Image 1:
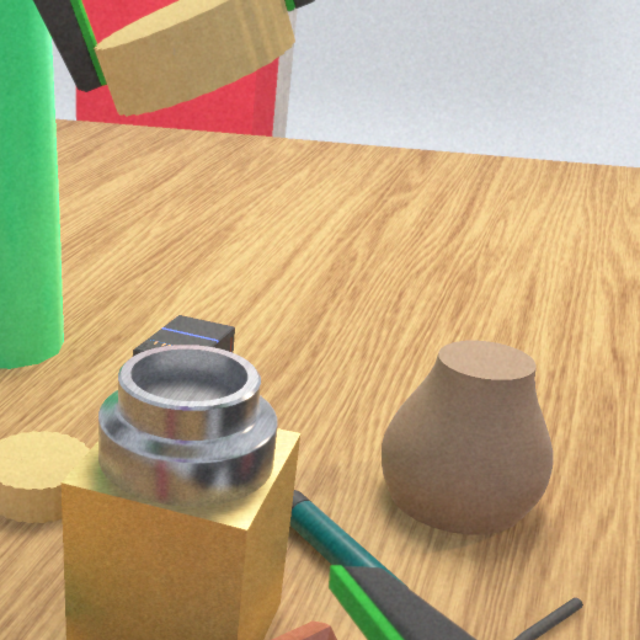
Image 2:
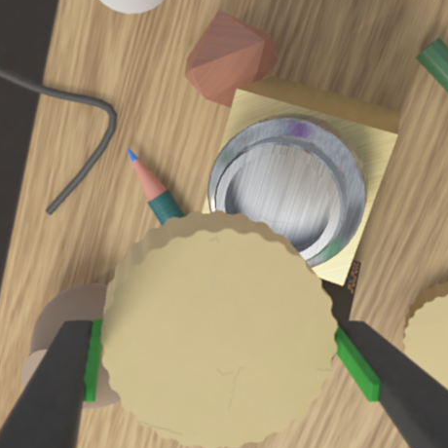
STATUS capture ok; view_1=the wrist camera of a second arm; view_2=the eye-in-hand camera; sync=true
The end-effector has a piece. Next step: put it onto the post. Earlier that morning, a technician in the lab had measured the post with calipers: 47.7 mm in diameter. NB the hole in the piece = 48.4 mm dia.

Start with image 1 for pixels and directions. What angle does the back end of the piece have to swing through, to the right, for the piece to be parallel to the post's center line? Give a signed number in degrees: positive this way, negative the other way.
+21

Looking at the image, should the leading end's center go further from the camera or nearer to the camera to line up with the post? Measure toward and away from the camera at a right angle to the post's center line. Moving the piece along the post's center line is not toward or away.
nearer

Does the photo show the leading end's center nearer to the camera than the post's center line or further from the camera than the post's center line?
further
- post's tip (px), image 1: (188, 373)
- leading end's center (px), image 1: (203, 76)
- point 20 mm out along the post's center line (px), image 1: (191, 318)
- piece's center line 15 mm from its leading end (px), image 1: (187, 23)
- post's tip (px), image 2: (276, 206)
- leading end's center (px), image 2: (210, 313)
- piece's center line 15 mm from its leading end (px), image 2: (217, 336)
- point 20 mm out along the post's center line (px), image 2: (265, 220)
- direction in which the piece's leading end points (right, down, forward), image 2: [0.00, -0.24, 0.97]
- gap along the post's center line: 94 mm
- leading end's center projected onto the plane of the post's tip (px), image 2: (275, 220)
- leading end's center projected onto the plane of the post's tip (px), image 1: (190, 366)
